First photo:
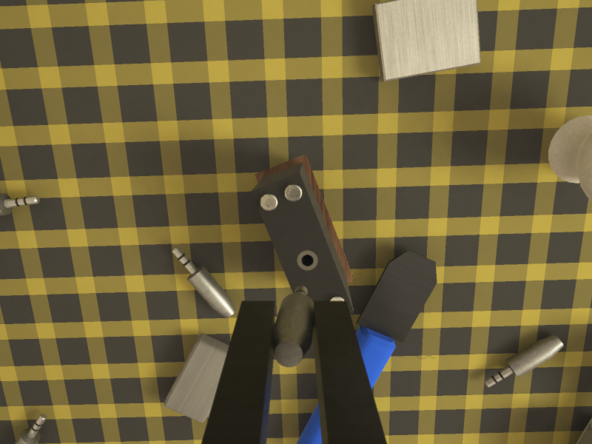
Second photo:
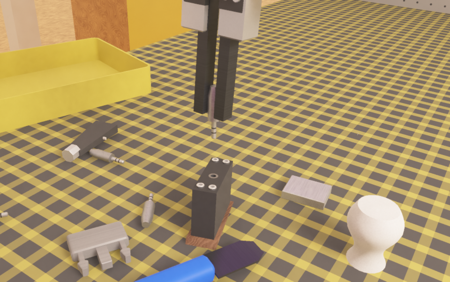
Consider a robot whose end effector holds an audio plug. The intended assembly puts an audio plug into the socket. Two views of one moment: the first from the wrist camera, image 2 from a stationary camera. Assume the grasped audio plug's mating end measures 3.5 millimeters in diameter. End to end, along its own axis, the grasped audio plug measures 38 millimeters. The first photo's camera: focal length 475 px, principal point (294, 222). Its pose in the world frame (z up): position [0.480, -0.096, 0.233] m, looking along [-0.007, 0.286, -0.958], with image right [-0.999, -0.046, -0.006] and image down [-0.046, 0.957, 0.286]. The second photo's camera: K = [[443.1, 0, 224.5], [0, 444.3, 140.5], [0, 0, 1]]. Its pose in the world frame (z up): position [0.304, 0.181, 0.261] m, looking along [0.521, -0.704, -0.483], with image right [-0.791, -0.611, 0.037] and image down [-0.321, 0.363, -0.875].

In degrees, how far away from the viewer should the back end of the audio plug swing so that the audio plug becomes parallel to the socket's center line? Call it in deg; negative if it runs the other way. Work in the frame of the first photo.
0.4
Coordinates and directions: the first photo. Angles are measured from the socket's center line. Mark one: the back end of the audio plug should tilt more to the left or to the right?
right
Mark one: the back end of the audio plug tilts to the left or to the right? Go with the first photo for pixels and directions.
left
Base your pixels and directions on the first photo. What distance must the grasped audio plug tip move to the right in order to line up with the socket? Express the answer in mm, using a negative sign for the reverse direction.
1.4
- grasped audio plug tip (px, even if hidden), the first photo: (301, 290)
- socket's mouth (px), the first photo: (307, 260)
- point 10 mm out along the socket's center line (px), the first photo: (307, 269)
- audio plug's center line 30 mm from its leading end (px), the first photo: (292, 336)
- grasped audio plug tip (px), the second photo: (213, 138)
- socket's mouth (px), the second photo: (213, 175)
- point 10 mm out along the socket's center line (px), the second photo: (214, 163)
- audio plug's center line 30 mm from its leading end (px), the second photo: (214, 98)
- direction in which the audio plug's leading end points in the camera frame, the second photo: [-0.02, 0.93, 0.38]
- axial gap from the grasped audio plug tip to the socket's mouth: 30.0 mm
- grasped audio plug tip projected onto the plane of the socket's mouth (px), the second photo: (211, 175)
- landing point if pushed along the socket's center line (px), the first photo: (303, 260)
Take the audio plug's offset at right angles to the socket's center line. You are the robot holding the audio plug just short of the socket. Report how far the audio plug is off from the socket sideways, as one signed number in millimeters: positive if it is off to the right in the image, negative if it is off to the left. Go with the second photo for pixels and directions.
-1.2 mm
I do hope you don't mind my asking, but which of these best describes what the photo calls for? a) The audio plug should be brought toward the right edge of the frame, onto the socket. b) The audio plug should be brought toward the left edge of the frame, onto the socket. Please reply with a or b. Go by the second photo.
a
